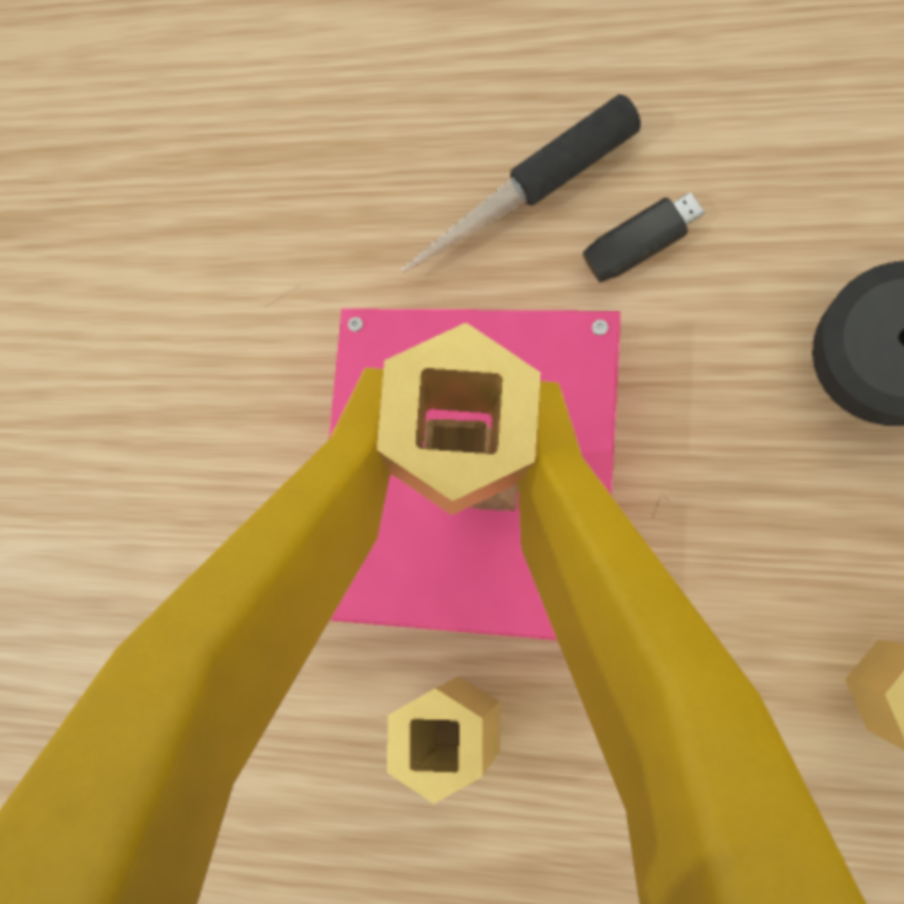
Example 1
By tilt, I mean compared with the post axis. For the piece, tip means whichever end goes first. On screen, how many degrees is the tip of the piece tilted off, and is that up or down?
2°, up
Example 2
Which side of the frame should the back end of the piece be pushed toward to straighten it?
Left
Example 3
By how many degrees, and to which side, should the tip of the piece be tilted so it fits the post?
12° to the right
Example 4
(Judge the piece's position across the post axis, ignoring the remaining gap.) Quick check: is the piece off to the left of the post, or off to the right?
It's off to the right.
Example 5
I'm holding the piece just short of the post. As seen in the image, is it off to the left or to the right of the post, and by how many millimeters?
To the right, 1.5 mm
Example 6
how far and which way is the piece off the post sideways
1.5 mm right
